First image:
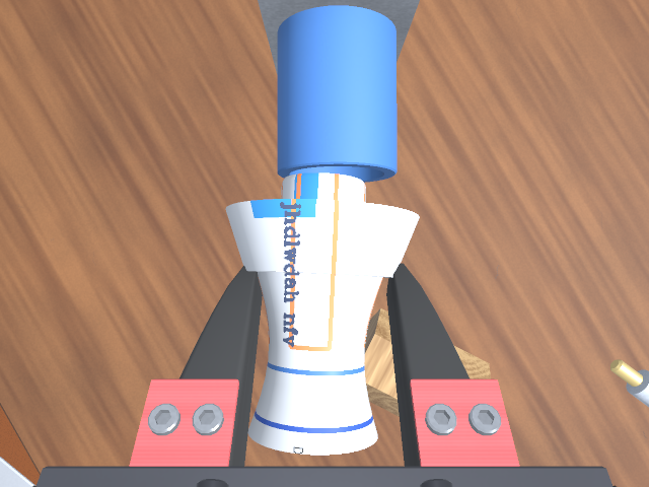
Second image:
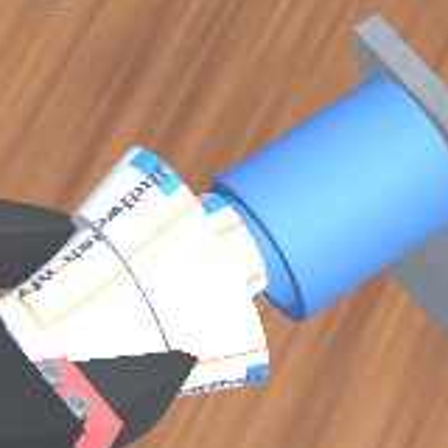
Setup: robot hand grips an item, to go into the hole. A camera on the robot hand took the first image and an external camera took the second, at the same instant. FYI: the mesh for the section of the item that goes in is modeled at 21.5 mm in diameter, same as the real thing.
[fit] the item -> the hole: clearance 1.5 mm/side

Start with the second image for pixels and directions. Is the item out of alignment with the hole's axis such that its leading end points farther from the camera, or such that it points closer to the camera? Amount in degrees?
Farther, 1°
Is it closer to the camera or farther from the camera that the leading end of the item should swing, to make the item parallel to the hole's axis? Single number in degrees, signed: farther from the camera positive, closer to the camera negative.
-1
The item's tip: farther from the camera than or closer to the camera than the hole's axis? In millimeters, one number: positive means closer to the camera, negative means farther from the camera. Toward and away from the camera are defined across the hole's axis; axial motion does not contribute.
-0.7
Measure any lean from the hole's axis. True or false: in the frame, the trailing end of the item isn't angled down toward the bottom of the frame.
True
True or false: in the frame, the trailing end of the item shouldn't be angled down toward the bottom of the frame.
False
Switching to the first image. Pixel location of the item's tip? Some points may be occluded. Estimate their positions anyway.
(324, 181)
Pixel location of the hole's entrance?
(336, 175)
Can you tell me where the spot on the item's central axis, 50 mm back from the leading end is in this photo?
(315, 380)
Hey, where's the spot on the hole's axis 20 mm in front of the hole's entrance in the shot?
(336, 252)
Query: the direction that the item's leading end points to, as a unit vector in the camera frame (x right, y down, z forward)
[0.04, -1.00, 0.08]
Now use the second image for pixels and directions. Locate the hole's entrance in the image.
(256, 252)
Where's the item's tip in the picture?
(236, 242)
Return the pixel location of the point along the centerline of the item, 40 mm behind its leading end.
(43, 351)
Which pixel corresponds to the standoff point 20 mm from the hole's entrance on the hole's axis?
(164, 312)
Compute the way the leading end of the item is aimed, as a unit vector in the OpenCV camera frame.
[0.79, -0.43, 0.44]
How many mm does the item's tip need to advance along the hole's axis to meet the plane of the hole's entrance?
2.0 mm
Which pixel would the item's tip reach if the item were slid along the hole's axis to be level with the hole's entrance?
(245, 236)
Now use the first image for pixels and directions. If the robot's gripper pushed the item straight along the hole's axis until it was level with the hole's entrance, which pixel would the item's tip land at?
(324, 174)
